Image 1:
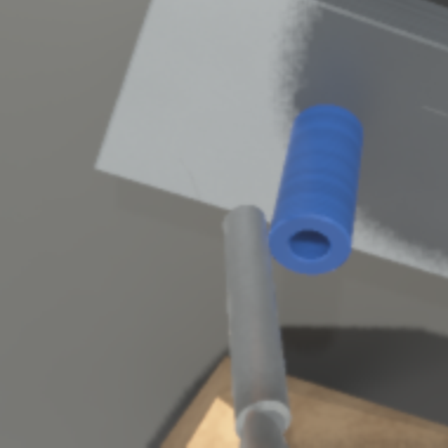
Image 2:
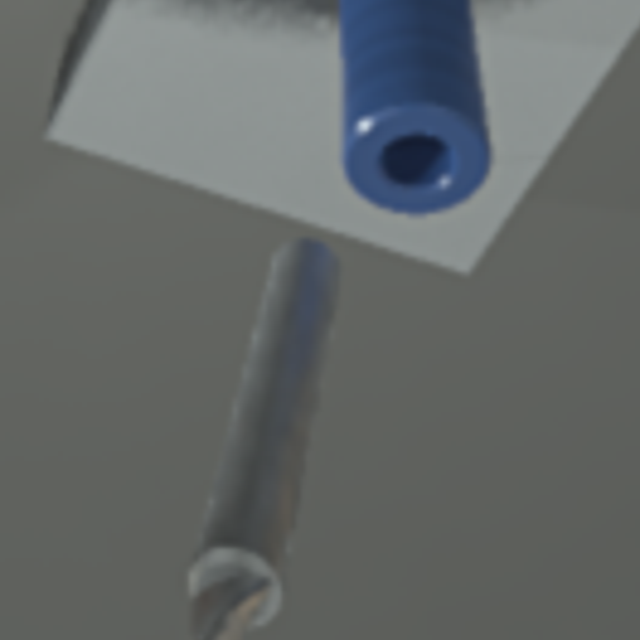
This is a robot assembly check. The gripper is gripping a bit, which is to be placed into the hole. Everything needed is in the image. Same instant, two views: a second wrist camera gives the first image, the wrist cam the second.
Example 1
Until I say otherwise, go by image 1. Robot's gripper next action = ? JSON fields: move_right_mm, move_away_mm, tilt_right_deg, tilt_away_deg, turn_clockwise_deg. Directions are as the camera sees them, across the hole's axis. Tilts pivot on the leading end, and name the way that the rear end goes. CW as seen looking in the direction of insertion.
{"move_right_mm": 9.1, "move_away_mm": 6.4, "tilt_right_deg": -13, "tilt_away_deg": 11, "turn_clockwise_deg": 0}
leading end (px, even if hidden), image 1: (244, 219)
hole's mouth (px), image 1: (309, 246)
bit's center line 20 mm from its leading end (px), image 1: (255, 341)
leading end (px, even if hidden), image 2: (308, 266)
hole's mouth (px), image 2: (417, 164)
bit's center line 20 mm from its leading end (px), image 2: (264, 458)
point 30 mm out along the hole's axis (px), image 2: (447, 563)
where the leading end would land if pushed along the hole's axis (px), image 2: (308, 233)
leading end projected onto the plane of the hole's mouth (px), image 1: (249, 201)
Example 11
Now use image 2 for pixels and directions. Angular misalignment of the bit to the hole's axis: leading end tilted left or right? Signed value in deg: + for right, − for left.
+7
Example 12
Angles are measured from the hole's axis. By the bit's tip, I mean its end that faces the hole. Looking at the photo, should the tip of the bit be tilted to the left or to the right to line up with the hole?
To the left.
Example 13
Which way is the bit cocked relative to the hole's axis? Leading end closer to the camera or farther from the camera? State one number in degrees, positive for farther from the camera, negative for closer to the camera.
+16
